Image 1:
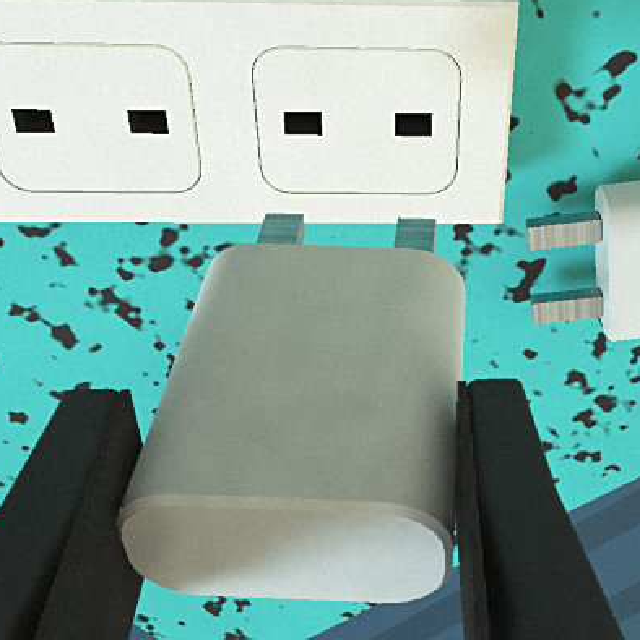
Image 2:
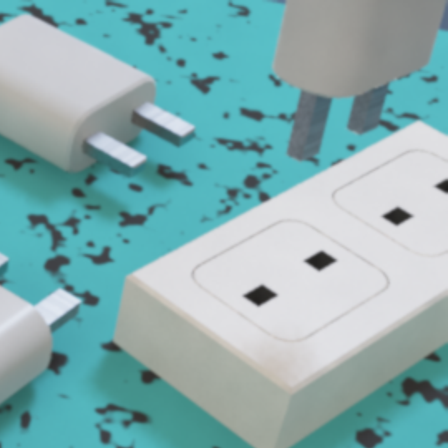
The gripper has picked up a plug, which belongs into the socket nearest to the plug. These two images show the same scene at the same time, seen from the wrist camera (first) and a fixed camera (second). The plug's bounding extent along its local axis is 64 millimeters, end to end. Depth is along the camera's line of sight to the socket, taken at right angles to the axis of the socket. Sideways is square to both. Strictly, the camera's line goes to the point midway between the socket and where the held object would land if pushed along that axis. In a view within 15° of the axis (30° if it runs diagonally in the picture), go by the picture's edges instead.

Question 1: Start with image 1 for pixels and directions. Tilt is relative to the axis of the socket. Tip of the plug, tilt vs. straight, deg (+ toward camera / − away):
6°
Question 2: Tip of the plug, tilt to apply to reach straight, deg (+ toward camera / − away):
-6°
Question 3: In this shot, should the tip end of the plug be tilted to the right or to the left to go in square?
It should be tilted to the left.
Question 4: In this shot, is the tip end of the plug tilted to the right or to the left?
It's tilted to the right.
